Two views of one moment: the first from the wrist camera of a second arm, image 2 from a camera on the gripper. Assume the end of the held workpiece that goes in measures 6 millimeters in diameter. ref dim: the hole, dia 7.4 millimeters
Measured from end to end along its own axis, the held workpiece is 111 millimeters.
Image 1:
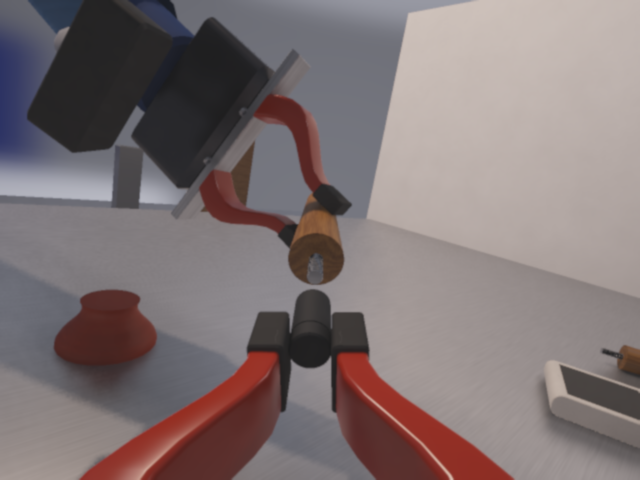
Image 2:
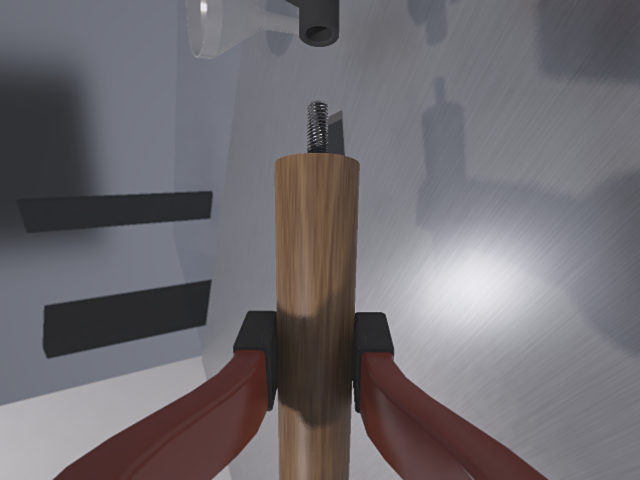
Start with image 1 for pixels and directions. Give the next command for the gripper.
It's lined up and straight, so push it straight in.
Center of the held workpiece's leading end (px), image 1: (314, 277)
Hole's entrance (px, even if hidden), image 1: (313, 304)
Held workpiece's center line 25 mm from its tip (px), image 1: (316, 252)
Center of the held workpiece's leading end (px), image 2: (317, 104)
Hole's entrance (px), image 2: (318, 35)
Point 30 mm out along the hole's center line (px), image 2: (317, 140)
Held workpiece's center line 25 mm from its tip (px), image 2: (316, 194)
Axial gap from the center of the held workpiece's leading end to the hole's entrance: 20.0 mm
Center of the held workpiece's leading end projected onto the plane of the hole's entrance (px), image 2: (318, 35)
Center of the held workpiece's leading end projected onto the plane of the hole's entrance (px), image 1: (313, 304)
